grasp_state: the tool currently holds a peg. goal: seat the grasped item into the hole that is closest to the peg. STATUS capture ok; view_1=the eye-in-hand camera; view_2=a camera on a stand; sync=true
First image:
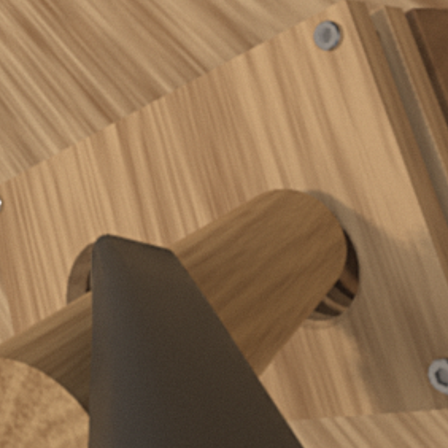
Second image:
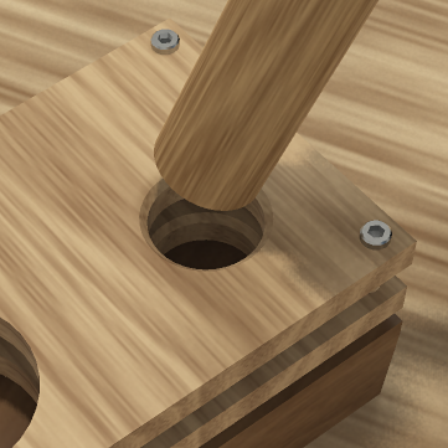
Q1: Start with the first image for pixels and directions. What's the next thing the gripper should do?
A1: Swing the peg's tail end 10° toward the top of the picture and 18° further from the camera, pivoting on its leading end. Shift the peg 4.5 mm toward the bottom of the picture and 3.6 mm further from the camera. Then slide it straight in.
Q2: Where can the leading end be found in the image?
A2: (287, 244)
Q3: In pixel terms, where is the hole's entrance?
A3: (304, 264)
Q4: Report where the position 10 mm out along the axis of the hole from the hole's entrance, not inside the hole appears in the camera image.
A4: (274, 271)
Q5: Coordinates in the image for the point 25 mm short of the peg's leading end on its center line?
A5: (246, 279)
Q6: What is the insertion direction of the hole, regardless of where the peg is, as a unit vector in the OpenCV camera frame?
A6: [0.78, 0.01, 0.63]
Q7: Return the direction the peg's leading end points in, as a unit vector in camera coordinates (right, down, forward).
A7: [0.51, -0.07, 0.86]
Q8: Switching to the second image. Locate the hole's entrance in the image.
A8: (206, 217)
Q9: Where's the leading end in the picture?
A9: (208, 164)
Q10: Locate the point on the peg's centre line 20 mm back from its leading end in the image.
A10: (248, 93)
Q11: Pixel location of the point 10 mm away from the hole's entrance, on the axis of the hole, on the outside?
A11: (206, 184)
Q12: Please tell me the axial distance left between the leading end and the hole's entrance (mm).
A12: 8.7
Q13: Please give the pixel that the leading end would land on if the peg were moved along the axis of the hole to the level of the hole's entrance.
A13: (207, 193)
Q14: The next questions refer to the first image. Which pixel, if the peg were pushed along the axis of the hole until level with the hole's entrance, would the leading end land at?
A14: (313, 239)
